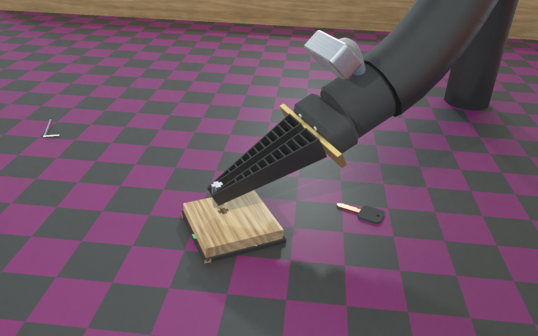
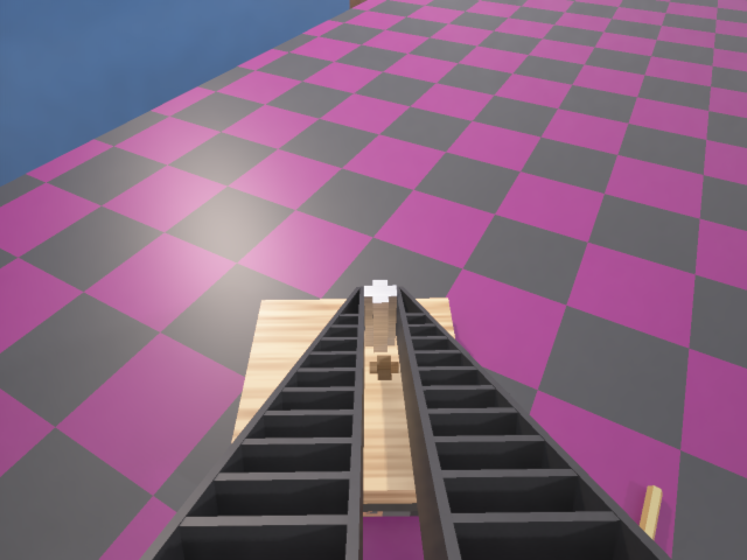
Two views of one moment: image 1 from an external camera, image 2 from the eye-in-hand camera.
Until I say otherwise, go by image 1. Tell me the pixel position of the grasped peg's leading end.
(218, 205)
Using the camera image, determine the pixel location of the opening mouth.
(223, 210)
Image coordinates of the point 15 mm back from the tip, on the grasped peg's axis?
(217, 193)
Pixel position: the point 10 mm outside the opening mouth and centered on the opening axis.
(223, 203)
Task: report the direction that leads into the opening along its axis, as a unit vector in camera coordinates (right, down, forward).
[-0.03, 0.87, 0.50]
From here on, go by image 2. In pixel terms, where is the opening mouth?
(384, 367)
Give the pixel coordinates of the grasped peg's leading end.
(380, 340)
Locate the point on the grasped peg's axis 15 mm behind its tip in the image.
(380, 314)
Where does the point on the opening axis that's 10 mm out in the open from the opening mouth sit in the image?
(384, 352)
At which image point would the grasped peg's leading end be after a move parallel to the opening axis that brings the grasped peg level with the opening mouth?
(379, 355)
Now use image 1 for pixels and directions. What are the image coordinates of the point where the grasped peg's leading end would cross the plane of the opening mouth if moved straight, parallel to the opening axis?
(218, 212)
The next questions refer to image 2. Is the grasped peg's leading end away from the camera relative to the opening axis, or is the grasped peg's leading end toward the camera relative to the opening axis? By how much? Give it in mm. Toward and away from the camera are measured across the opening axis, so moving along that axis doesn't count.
5.7 mm away
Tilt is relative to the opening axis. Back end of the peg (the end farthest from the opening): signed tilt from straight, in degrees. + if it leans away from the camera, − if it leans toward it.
2°
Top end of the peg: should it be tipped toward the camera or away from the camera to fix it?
toward
